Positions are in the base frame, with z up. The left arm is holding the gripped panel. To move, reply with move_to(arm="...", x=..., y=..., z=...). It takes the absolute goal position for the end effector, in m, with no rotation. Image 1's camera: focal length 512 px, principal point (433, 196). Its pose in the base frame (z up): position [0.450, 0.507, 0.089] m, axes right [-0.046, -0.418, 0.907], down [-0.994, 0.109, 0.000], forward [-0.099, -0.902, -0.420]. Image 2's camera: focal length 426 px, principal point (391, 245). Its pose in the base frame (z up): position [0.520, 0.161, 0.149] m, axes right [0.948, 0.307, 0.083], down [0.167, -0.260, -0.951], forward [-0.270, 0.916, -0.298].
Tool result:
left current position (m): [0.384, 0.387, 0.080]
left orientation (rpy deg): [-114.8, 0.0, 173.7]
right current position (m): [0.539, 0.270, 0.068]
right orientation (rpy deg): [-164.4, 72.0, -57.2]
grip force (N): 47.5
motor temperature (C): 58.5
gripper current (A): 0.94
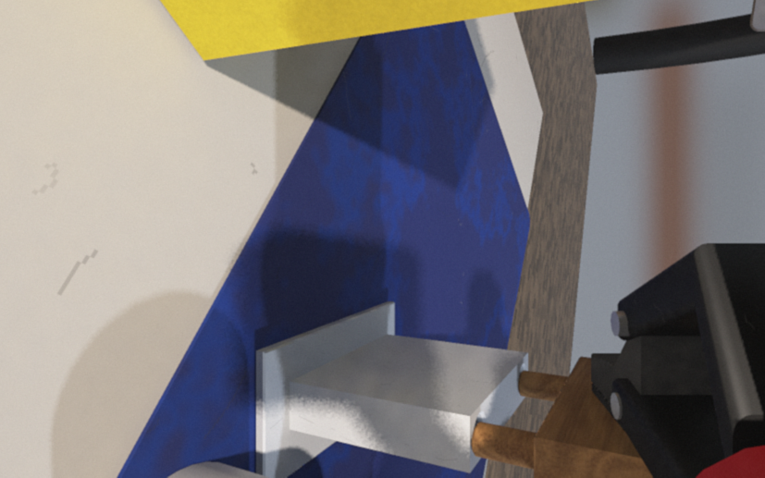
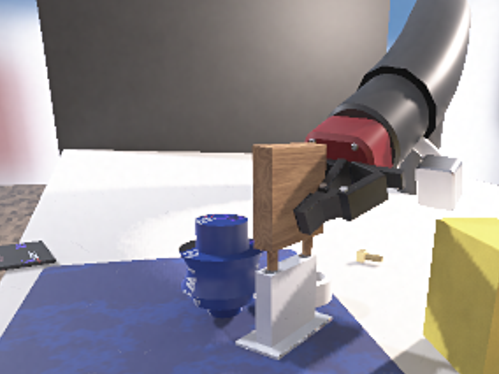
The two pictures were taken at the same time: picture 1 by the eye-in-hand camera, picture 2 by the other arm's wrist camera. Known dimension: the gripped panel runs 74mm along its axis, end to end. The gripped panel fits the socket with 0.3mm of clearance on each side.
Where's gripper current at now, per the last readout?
0.94 A
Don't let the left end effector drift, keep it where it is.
move_to(arm="left", x=0.384, y=0.387, z=0.080)
